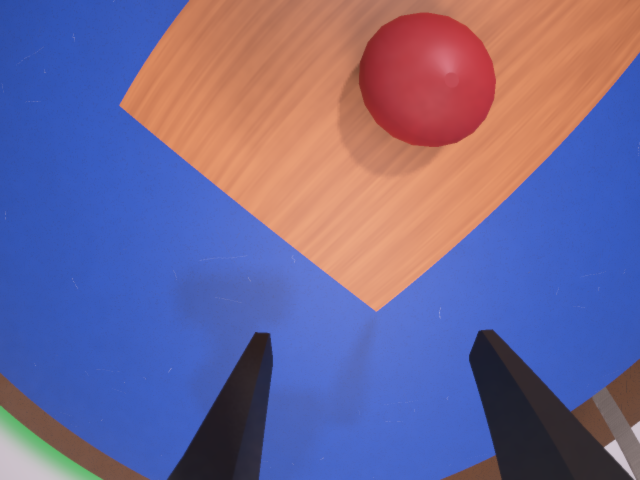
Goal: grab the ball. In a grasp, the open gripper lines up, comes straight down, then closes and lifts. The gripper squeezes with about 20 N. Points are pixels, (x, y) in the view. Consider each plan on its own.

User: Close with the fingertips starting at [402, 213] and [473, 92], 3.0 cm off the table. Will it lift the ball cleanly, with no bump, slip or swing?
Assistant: No

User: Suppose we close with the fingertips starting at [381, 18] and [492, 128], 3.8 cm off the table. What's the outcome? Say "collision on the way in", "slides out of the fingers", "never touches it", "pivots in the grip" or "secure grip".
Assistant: secure grip

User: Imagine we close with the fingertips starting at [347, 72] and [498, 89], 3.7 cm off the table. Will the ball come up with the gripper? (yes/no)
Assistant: yes

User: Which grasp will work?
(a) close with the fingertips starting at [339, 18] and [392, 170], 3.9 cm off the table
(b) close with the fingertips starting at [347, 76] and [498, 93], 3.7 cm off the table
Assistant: (b)

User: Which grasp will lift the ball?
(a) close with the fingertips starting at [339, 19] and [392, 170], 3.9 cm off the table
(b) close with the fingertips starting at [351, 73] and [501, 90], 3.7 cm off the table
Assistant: (b)
